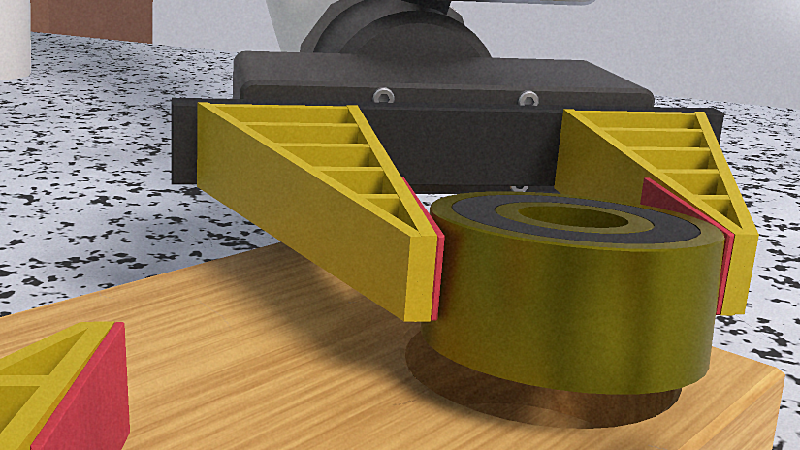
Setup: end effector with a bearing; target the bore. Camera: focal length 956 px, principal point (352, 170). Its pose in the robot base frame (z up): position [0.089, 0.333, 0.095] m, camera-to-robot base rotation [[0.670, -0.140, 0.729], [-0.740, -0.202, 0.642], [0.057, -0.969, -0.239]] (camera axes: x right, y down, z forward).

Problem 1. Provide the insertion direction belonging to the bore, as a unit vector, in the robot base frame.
[0.00, 0.00, -1.00]
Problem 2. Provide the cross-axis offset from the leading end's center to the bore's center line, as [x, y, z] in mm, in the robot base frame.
[7.5, 7.9, 0.0]
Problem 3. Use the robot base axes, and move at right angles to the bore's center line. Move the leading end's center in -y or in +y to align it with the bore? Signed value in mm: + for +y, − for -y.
7.9
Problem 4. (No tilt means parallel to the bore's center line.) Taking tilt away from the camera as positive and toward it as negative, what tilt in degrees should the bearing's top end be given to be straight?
-5°
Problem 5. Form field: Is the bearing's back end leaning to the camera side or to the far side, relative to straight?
The back end leans 5° to the far side.
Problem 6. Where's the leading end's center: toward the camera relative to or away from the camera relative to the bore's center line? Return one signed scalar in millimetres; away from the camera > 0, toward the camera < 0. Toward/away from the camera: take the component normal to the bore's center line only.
-10.3
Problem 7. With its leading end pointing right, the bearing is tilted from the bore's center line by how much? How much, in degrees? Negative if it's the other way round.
1
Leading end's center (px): (560, 341)
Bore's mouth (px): (537, 359)
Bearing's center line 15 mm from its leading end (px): (569, 250)
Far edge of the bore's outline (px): (543, 311)
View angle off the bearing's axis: 73 degrees
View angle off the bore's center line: 66 degrees
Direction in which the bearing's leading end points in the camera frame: [-0.06, 0.99, 0.14]
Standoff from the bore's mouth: 8.3 mm
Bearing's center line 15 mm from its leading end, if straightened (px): (570, 252)
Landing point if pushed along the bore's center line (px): (555, 388)
